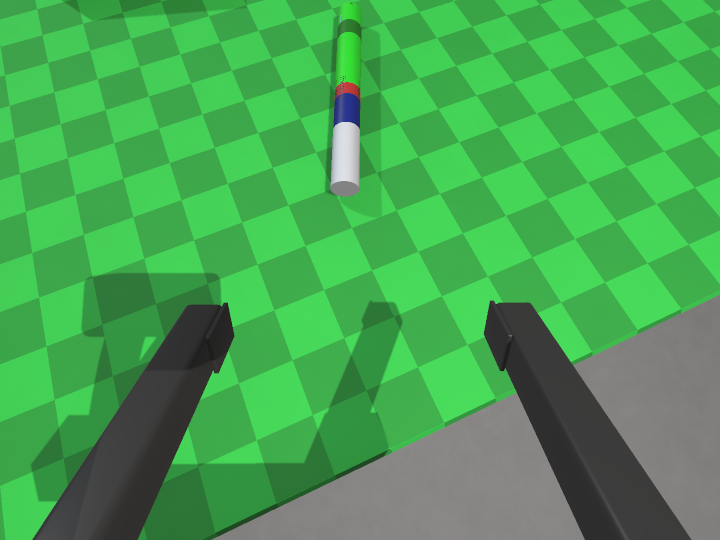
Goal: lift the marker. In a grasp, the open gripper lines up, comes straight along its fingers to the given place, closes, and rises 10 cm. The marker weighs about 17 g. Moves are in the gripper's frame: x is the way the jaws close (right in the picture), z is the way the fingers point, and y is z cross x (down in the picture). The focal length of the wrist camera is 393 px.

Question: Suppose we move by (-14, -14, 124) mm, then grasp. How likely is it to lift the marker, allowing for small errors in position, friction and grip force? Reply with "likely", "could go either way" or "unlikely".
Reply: could go either way

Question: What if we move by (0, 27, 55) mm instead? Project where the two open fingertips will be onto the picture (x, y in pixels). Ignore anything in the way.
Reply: (274, 295) and (443, 294)

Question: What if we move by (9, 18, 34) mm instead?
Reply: (284, 303) and (478, 302)

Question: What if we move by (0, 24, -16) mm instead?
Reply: (229, 415) and (489, 413)

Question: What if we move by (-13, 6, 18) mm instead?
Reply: (211, 303) and (432, 301)
